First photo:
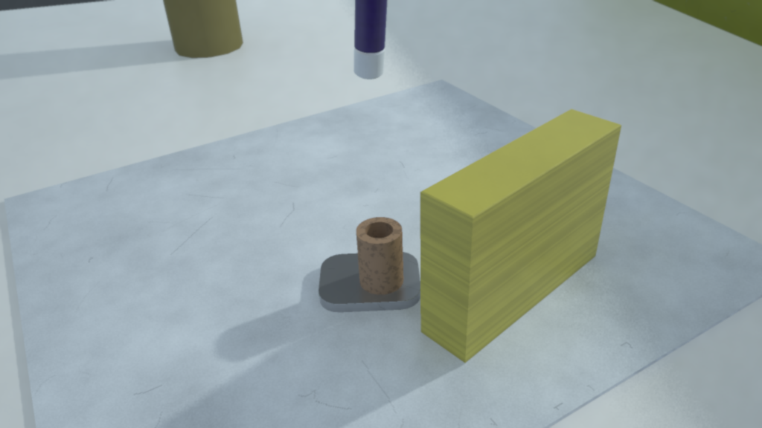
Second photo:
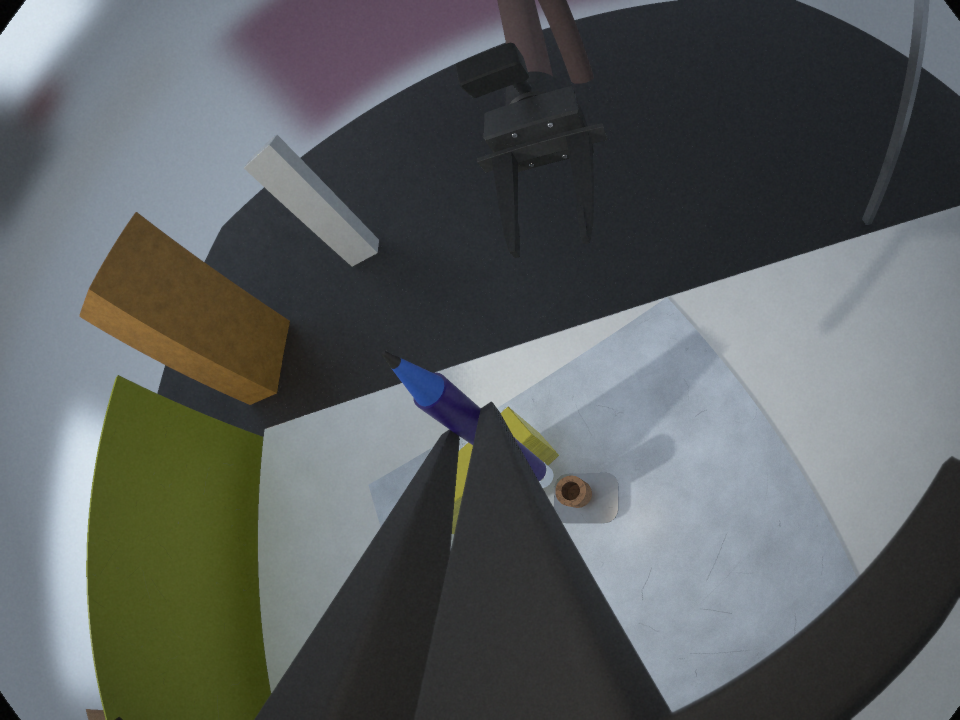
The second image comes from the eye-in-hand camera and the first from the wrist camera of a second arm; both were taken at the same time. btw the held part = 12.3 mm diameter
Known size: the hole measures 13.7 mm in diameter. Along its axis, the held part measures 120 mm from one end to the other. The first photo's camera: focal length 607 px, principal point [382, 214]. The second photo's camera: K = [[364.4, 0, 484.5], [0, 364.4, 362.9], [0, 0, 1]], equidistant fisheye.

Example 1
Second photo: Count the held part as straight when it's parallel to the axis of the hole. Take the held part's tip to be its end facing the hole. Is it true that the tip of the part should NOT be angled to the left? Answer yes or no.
no
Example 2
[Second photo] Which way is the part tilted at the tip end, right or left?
Right
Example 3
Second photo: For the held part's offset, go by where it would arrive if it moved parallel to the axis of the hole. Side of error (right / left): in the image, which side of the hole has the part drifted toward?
Right
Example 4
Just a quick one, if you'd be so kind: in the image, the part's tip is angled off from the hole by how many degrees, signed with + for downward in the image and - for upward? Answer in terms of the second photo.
+8°
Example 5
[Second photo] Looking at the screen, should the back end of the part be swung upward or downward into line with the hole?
downward
